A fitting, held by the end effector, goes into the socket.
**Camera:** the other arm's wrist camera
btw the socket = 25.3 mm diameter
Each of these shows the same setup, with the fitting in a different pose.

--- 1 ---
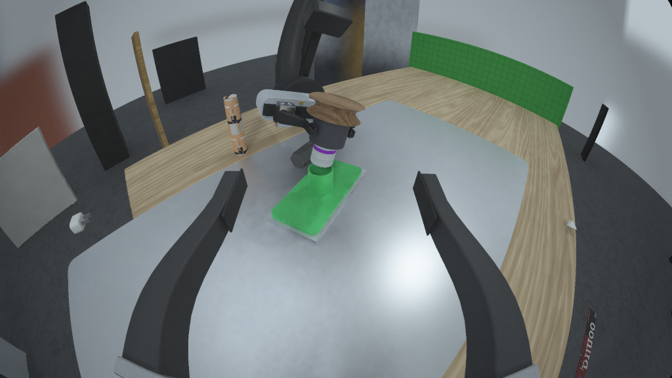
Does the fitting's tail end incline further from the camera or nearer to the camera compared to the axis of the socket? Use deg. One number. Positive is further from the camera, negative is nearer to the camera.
6.2
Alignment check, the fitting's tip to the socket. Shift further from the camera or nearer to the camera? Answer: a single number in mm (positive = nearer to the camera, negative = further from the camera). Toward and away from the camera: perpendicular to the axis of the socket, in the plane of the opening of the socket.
-2
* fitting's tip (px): [321, 161]
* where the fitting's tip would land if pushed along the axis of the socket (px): [321, 169]

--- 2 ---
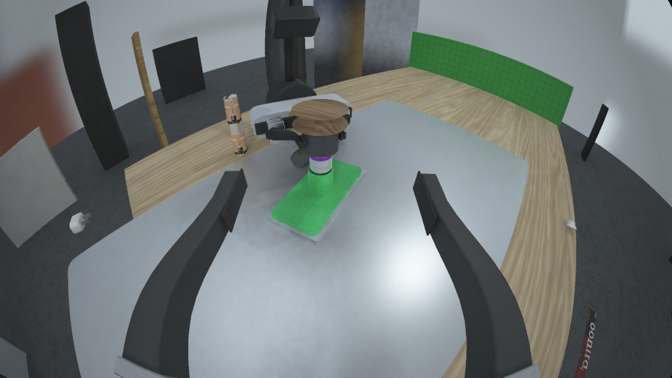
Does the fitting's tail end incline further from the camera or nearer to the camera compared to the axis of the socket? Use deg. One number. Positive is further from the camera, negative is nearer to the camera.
0.0
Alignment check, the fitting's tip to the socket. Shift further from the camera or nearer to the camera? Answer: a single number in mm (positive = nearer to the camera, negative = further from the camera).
0
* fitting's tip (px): [320, 167]
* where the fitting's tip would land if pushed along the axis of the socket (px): [320, 168]

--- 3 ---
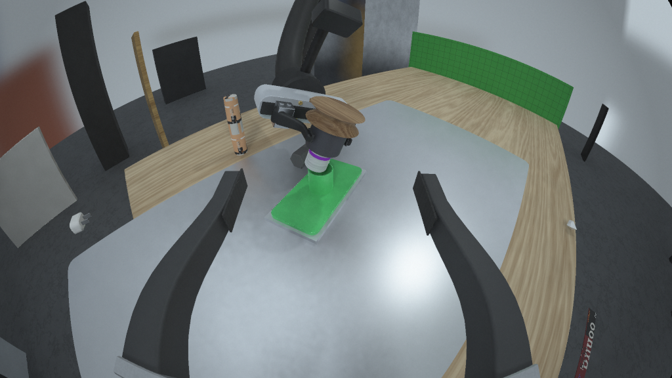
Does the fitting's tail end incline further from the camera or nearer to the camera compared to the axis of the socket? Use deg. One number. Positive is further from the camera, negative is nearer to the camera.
0.4
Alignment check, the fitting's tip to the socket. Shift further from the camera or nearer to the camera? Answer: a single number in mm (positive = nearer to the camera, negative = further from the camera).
-3
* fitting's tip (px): [315, 165]
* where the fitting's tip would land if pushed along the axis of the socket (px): [315, 170]

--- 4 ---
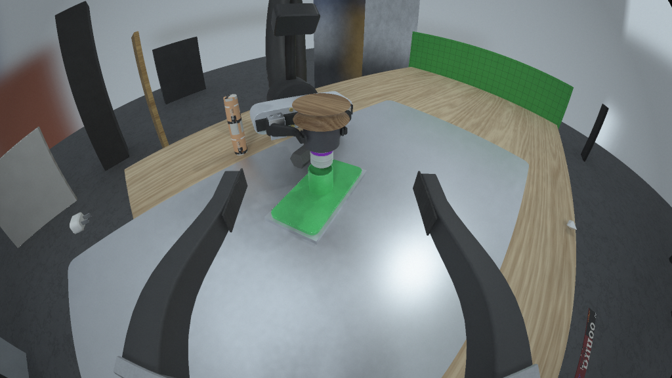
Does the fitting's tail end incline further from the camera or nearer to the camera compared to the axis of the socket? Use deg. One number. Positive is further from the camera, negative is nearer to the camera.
-2.5
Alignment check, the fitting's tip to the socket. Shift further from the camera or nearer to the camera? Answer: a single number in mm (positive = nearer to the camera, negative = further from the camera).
2
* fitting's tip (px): [321, 161]
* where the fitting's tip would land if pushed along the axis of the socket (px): [321, 167]

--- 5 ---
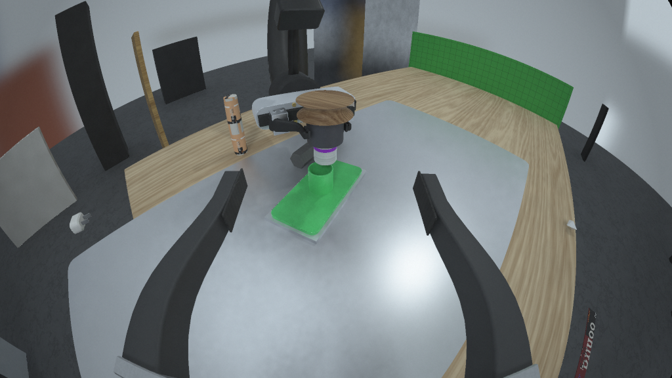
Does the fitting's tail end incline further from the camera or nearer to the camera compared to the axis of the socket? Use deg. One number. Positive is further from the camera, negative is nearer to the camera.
0.0
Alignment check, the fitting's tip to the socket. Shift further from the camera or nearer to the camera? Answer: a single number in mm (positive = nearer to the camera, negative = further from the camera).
1
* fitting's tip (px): [325, 159]
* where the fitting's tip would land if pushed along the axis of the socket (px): [325, 167]

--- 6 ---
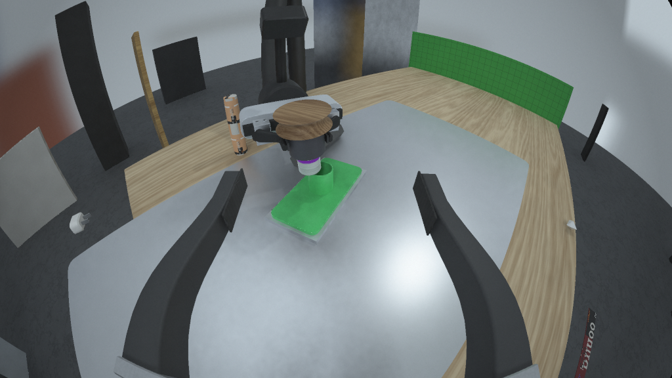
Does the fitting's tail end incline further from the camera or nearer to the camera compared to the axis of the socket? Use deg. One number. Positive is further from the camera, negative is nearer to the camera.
-2.6
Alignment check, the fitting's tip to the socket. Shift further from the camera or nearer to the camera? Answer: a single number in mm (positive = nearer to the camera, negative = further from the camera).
-3
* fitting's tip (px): [310, 168]
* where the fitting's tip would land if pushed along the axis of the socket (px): [310, 170]

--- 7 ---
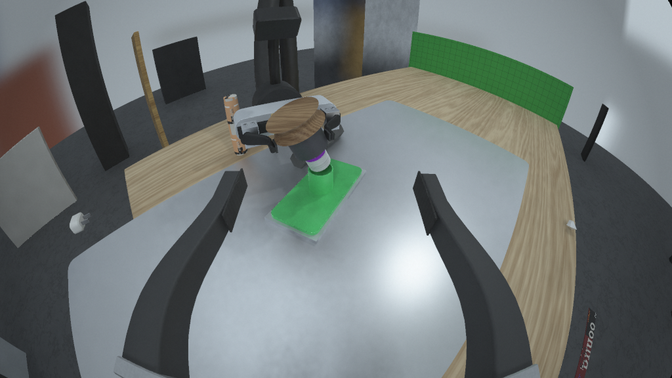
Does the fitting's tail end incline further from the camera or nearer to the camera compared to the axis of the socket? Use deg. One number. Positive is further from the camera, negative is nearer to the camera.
-7.8
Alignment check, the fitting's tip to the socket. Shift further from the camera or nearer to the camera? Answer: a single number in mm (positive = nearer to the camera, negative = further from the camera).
0
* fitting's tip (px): [320, 163]
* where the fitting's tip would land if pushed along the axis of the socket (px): [320, 168]

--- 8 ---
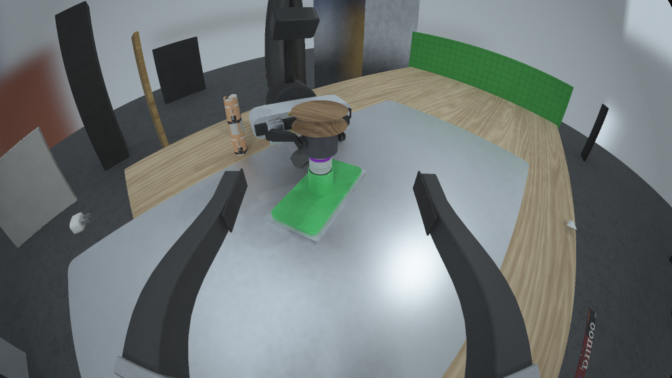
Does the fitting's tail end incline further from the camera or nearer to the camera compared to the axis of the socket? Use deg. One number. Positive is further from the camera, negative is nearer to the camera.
0.0
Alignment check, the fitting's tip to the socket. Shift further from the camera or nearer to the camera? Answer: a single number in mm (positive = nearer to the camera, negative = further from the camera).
0
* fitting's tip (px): [320, 168]
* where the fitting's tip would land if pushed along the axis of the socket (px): [320, 168]
